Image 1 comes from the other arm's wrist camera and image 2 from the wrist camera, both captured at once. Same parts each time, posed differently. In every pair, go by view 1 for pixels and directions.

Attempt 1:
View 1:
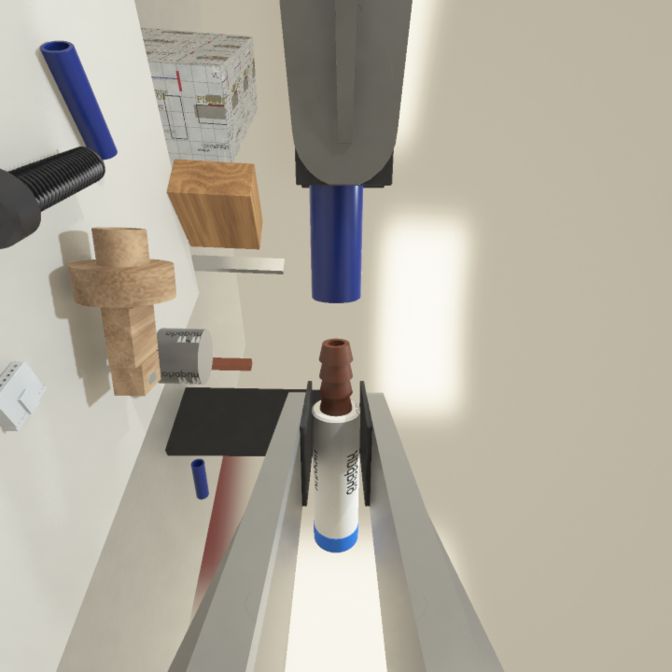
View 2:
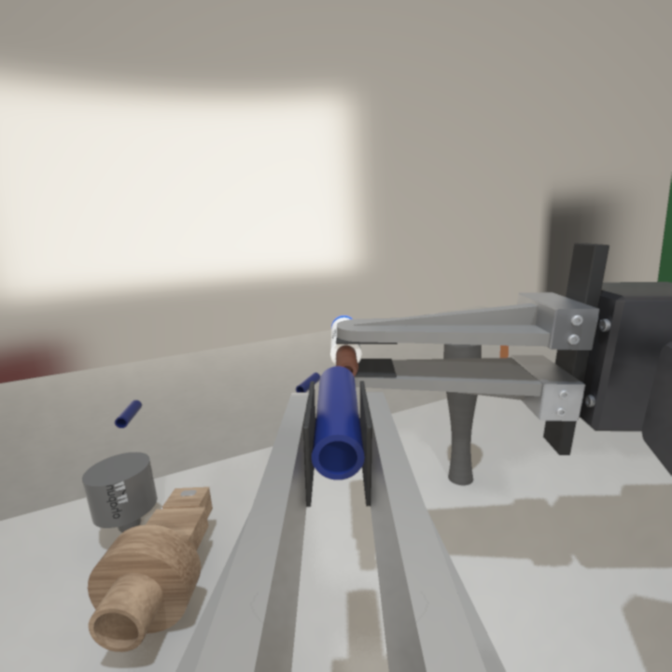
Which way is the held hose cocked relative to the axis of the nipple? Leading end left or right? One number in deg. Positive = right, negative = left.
0
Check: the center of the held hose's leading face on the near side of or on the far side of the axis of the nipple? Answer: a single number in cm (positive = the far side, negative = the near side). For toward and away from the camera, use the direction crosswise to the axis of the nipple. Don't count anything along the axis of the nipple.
0.42
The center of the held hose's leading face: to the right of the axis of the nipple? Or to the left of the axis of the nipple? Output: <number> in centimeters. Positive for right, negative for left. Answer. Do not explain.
0.01
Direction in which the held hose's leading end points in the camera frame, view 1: [0.00, 0.95, 0.33]

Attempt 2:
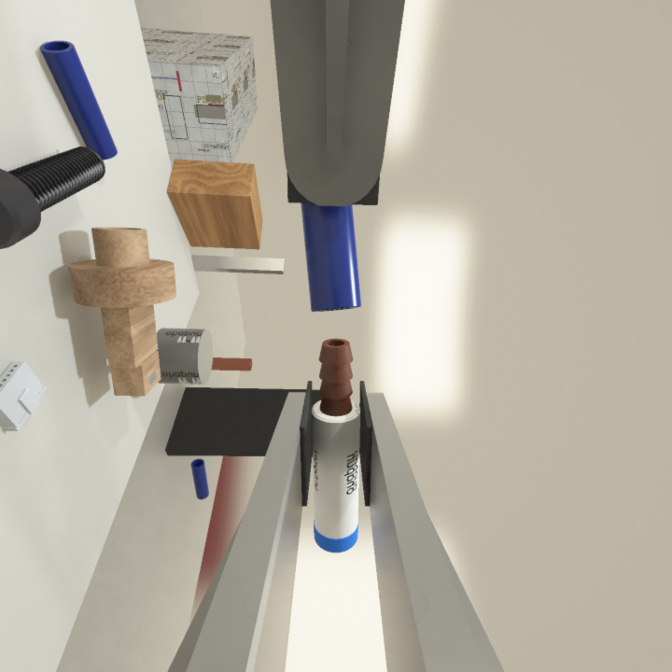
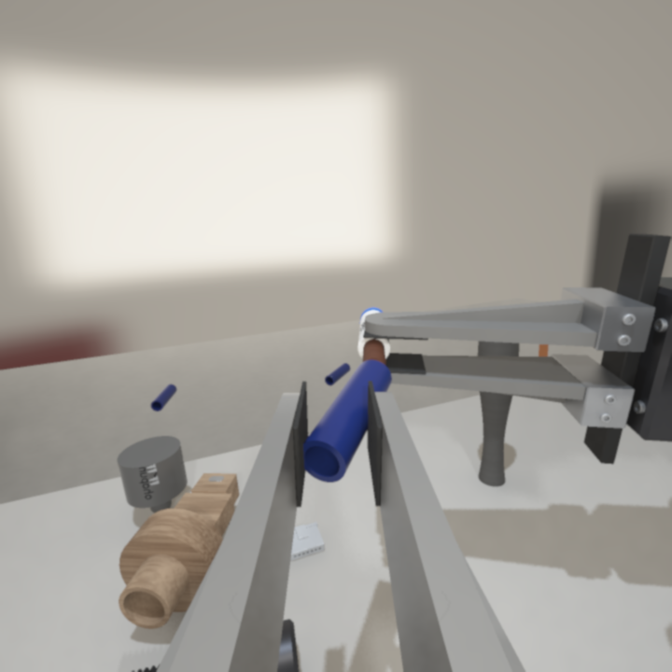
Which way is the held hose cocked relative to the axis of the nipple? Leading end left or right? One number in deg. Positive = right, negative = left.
5
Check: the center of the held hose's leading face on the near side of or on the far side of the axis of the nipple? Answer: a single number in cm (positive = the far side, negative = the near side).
0.01
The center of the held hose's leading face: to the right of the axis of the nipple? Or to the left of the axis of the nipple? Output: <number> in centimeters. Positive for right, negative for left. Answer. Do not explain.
0.01
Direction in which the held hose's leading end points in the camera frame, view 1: [0.09, 0.99, 0.04]

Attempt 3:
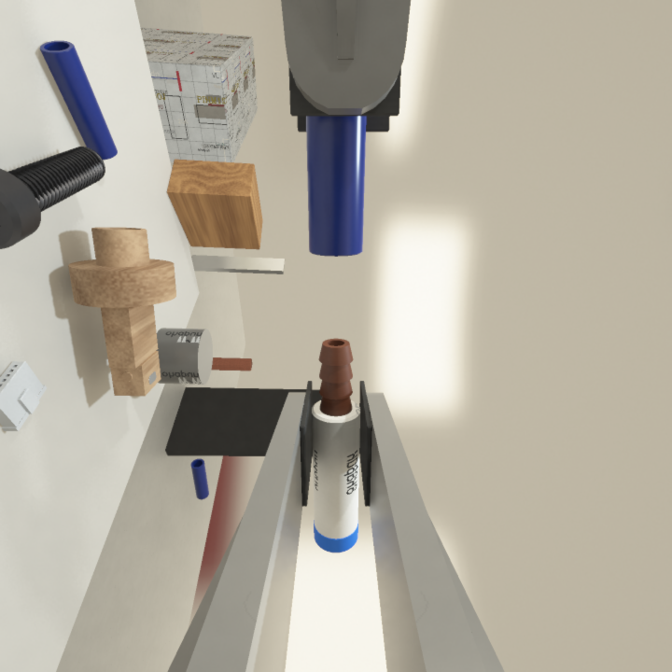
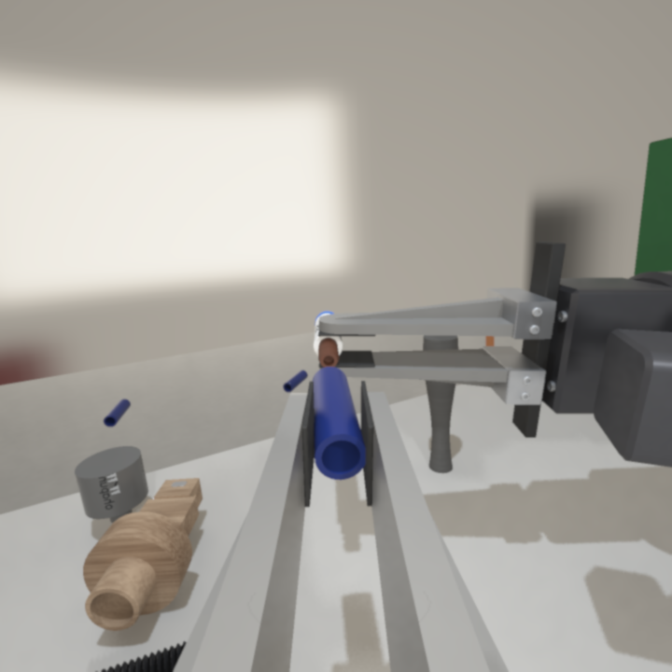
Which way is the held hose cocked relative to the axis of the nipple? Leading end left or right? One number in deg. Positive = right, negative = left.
0
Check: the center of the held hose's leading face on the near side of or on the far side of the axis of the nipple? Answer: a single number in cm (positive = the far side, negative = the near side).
0.00
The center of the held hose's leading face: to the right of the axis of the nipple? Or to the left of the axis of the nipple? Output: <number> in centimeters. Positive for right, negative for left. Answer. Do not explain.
0.00
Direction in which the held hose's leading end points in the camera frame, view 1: [0.00, 0.93, 0.37]
